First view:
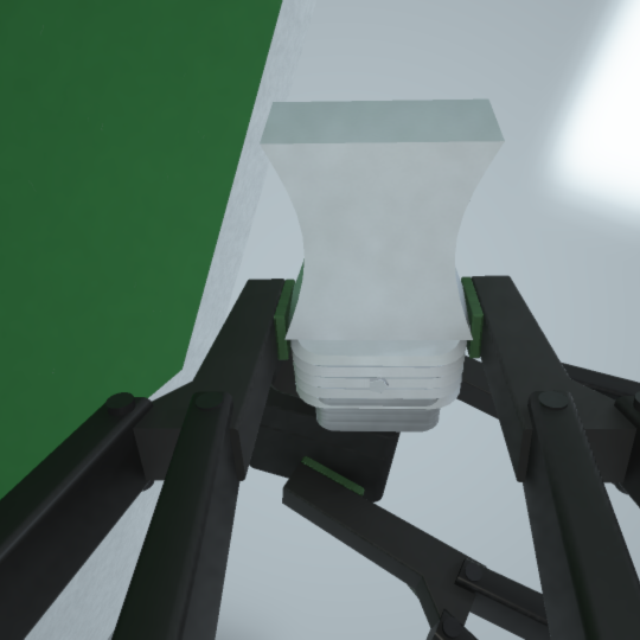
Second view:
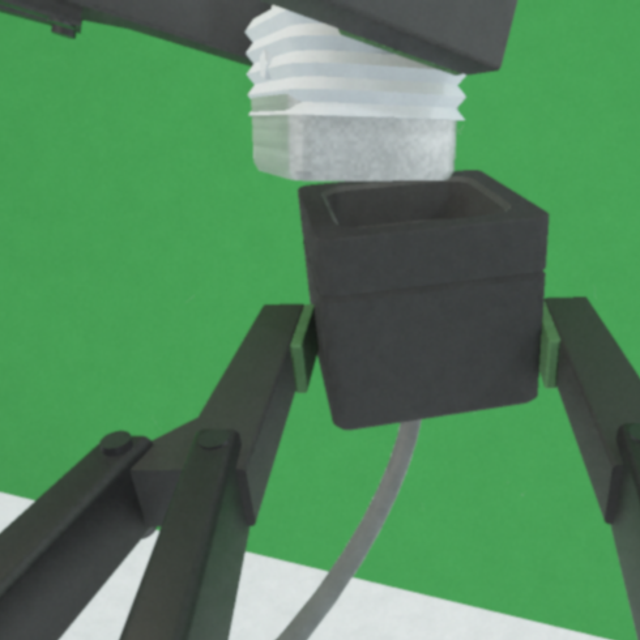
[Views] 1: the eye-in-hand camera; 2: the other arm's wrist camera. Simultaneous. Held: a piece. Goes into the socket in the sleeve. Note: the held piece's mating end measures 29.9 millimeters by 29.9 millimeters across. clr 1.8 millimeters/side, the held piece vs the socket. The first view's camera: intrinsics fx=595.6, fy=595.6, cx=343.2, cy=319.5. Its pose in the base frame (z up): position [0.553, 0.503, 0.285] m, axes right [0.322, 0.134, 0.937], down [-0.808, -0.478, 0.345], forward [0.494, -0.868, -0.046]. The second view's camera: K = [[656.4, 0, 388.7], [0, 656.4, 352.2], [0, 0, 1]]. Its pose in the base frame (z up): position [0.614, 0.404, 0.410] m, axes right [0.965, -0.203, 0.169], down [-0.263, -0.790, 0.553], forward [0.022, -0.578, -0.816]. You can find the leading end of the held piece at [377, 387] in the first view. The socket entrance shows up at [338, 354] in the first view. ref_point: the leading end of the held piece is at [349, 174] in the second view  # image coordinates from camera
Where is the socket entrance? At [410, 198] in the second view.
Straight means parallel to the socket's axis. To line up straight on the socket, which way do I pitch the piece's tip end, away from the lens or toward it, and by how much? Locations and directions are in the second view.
Away from the lens, 8.4°
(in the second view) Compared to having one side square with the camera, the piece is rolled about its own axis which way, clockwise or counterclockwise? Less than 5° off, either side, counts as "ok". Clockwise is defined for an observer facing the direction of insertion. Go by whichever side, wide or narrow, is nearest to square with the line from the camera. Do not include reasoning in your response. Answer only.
counterclockwise
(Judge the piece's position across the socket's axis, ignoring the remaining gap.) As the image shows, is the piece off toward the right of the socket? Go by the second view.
No
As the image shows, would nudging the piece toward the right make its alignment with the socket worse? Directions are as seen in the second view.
No
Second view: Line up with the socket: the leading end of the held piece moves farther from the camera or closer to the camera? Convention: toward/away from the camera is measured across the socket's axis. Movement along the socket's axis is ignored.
farther
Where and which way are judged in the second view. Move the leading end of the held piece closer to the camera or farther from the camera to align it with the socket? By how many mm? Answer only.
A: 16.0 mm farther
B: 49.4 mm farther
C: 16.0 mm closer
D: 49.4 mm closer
A
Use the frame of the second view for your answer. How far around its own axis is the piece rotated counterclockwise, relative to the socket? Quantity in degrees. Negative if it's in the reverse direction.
13.0
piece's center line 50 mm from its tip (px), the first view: [379, 222]
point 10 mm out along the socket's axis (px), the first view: [340, 332]
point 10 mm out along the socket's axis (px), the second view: [408, 149]
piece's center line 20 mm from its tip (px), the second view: [350, 54]
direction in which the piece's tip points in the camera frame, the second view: [-0.03, 0.95, 0.32]
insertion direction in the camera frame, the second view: [0.05, 0.89, 0.46]
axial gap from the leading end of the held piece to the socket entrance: 9.1 mm
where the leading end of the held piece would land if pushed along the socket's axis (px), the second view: [353, 223]
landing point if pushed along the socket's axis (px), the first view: [373, 406]
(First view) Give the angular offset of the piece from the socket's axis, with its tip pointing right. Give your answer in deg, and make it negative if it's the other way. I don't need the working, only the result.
6.6
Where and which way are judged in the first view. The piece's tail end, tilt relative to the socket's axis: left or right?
left
